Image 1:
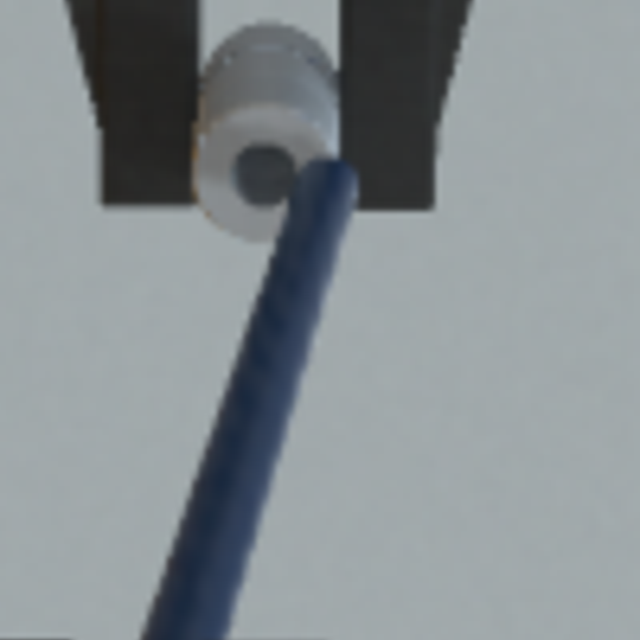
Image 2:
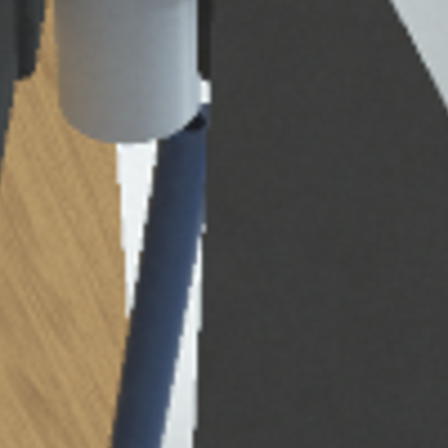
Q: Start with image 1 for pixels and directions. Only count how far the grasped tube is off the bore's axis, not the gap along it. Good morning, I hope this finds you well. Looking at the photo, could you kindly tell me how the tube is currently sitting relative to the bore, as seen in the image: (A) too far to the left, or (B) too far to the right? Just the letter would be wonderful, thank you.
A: B
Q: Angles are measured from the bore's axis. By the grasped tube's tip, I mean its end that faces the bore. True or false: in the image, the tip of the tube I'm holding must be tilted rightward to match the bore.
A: False
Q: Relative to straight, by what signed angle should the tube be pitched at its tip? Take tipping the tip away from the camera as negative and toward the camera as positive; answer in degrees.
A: -5°
